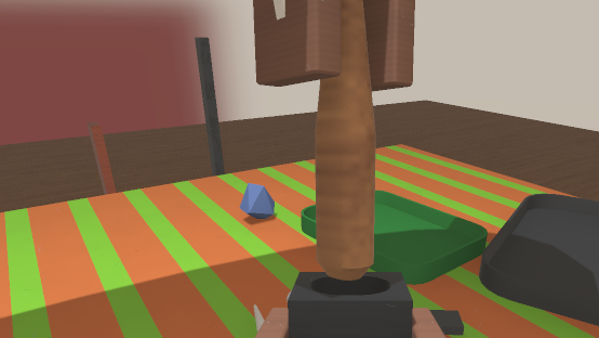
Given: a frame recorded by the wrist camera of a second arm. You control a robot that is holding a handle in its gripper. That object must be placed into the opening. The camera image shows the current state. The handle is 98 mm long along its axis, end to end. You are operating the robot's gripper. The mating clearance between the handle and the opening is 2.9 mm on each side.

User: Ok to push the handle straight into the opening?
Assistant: No. Twist the handle 42° counterclockwise, as seen from its tail end. Then slide it straight in.

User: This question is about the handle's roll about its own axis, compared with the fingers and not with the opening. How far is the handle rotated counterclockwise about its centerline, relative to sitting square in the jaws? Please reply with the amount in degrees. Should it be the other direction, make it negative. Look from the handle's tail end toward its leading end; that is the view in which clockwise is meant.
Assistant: 6

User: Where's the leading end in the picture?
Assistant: [344, 275]

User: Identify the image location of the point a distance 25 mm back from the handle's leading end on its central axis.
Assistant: [344, 180]

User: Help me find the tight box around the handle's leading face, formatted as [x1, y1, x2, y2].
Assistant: [327, 271, 361, 280]

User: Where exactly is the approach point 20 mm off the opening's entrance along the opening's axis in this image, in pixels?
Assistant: [350, 211]

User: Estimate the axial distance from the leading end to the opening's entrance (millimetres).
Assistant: 3.0

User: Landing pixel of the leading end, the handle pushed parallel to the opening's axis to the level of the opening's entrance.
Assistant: [344, 286]

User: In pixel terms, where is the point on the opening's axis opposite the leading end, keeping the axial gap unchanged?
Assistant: [350, 274]
